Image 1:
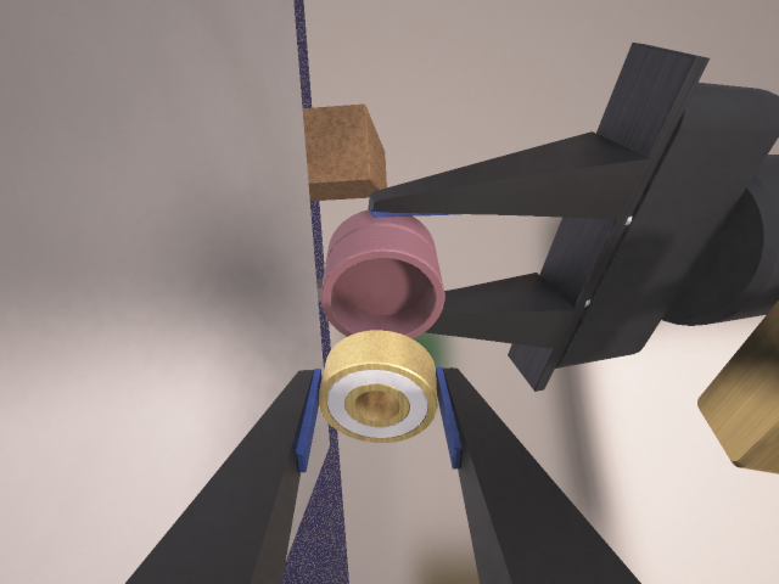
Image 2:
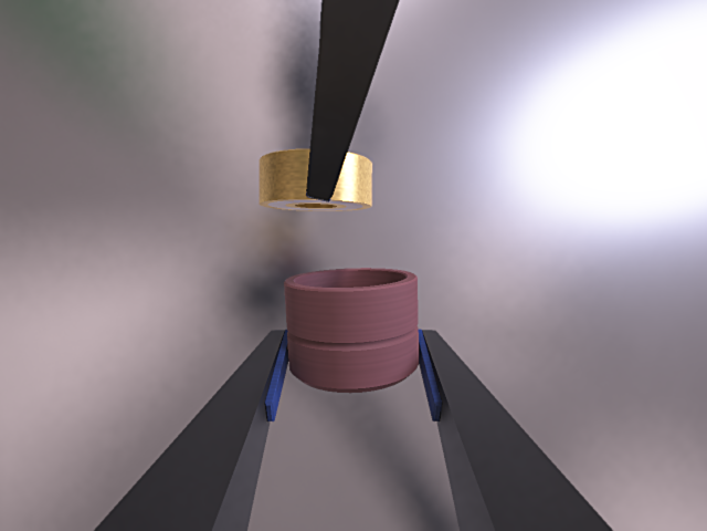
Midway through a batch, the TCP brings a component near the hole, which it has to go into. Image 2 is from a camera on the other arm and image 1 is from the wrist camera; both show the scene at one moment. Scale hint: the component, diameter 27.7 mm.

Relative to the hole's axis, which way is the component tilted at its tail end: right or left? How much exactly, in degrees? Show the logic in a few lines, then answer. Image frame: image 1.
Leading end at [380, 372]
10 mm back along its center line: [377, 404]
If it were straight, that would be at [380, 405]
The difference has a component of 3.5 px left
At about 4.32 px/mm, that's 3.5 / 4.32 = 0.8 mm
Its tail end leans asin(0.8 / 10) = 5° that way, so its leading end points right
=> Left, 5°

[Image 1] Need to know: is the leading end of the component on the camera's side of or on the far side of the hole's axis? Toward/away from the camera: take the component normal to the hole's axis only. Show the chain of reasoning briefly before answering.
Image 1: leading end at [380, 372], hole at [383, 302]
Image 2: leading end at [316, 206], hole at [350, 277]
Let g be the gap along the axis, d the offset away from image 1's camera, and s the offset to the right in image 1
s ≈ -1.1 mm
In image 1 it looks 17.6 mm out along the axis: 0.64 g + 0.77 d + 0.01 s = 17.6
In image 2 it looks 18.0 mm out along the axis: 0.99 g - 0.02 d - 0.16 s = 18.0
Solving: g = 18.2 mm, d = 7.8 mm
=> Far side

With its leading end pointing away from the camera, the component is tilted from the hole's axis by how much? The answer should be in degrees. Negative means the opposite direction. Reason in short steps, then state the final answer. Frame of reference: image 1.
If it were straight, the component would be seen about 49° from end-on
It's seen about 46° from end-on
Its tail end leans 49 - 46 = 3° towards the camera, so its leading end points away from the camera
=> 3

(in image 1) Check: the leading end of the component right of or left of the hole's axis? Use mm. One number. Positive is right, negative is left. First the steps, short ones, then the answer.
Leading end at [380, 372], hole at [383, 302]
Gap along the axis ≈ 18.2 mm
Pushed straight in, it lands at [379, 323]
Its miss has a component of 3.9 px left
Scale that way ≈ 3.61 px/mm
Offset = 3.9 / 3.61 = 1.1 mm
=> -1.1
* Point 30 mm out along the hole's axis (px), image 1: [385, 389]
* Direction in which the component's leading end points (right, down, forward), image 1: [0.05, -0.57, 0.82]
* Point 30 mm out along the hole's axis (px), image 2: [345, 156]
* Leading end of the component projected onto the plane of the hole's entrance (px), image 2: [319, 278]

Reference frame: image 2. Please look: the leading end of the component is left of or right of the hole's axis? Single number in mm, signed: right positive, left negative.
-7.9

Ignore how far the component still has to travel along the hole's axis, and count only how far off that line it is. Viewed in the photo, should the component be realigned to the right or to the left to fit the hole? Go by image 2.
Right
